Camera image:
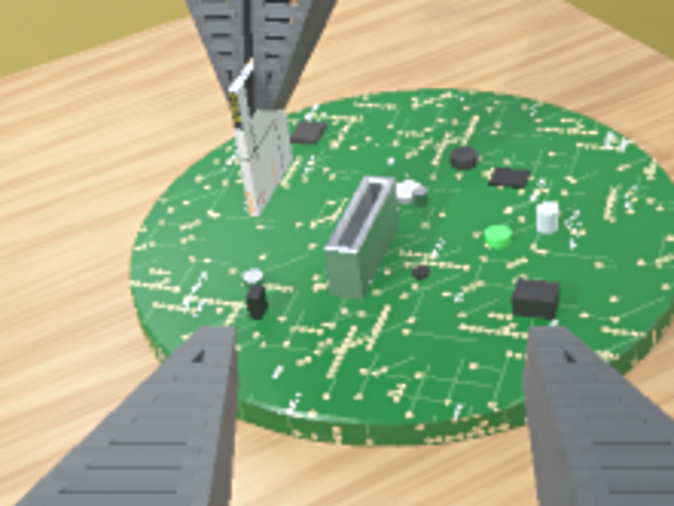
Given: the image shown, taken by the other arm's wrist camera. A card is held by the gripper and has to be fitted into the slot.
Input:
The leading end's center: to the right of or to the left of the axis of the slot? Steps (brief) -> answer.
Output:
Leading end at [271, 187], slot at [360, 211]
Gap along the axis ≈ 6.2 mm
Pushed straight in, it lands at [275, 209]
Its miss has a component of 84.0 px left
Scale that way ≈ 4.31 px/mm
Offset = 84.0 / 4.31 = 19.5 mm
Answer: left

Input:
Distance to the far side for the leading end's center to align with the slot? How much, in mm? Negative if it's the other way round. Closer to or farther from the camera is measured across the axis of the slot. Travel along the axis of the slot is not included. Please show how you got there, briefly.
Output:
Leading end at [271, 187], slot at [360, 211]
Gap along the axis ≈ 6.2 mm
Pushed straight in, it lands at [275, 209]
Its miss has a component of 13.9 px to the far side
Scale that way ≈ 2.43 px/mm
Offset = 13.9 / 2.43 = 5.7 mm
Answer: -5.7

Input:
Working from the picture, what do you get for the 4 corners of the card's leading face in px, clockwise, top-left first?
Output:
[284, 159], [292, 159], [258, 217], [249, 216]

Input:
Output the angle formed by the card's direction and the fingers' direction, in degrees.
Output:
28

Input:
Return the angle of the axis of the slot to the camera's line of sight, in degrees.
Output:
55

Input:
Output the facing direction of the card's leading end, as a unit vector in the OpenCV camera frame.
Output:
[0.10, 0.78, 0.62]

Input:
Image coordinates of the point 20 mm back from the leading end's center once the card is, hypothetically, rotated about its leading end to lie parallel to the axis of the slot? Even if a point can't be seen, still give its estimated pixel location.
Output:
[259, 112]
